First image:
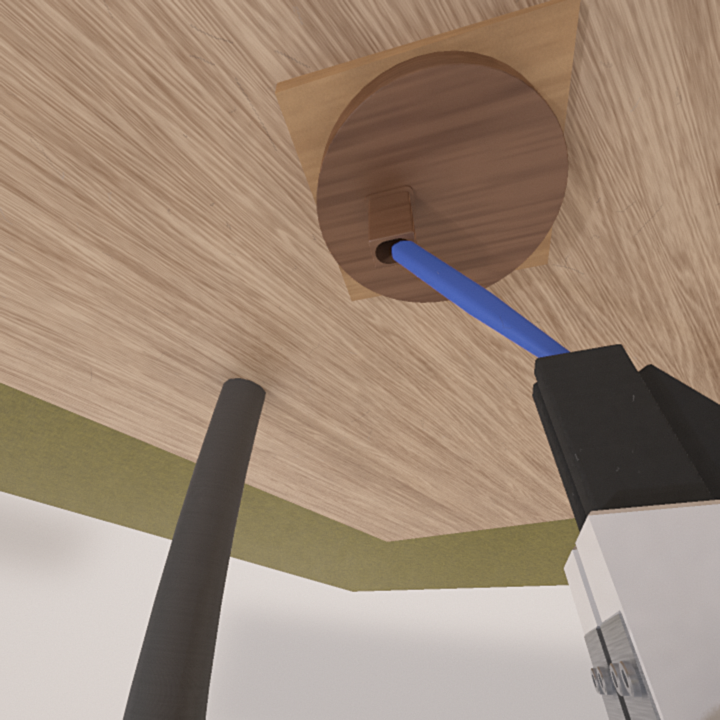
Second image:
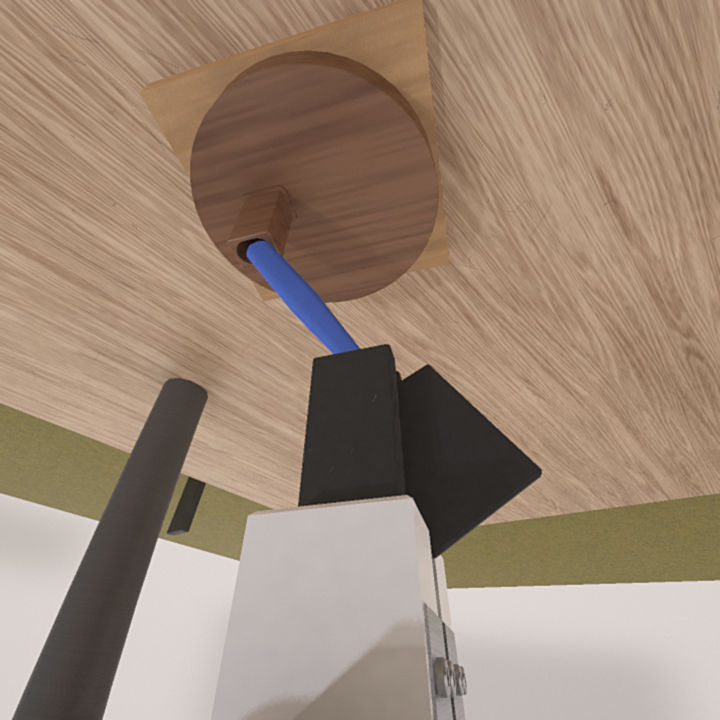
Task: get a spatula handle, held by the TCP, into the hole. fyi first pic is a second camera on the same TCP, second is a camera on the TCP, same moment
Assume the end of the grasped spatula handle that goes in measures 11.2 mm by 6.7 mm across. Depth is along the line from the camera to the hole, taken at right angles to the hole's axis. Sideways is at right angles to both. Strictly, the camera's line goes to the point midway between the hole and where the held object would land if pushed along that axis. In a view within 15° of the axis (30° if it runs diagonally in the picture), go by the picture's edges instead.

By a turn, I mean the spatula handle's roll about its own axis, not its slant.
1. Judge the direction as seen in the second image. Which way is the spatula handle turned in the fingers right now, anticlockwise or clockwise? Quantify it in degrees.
Clockwise, 5°
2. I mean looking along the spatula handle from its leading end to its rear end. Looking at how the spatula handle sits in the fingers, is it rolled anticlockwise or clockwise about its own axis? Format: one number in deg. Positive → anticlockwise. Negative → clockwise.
5
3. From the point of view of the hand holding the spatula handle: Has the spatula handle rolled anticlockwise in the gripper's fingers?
No
